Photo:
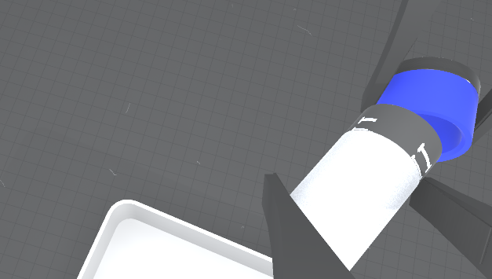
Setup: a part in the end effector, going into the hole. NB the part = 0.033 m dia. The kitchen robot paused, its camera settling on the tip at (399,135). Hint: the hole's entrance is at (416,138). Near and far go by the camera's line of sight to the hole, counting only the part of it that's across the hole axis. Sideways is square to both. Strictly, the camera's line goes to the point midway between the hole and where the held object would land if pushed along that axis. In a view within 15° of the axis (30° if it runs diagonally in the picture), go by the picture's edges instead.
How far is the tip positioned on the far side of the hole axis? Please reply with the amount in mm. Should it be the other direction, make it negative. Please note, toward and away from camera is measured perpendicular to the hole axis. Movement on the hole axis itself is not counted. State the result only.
-26.5

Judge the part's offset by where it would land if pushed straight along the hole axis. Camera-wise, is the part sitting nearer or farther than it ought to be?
nearer

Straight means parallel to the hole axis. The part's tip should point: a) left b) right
a

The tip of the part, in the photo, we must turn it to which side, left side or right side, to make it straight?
left
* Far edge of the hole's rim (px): (411,157)
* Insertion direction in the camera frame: [0.36, -0.87, 0.34]
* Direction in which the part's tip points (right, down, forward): [0.68, -0.69, 0.23]
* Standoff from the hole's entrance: 17.0 mm
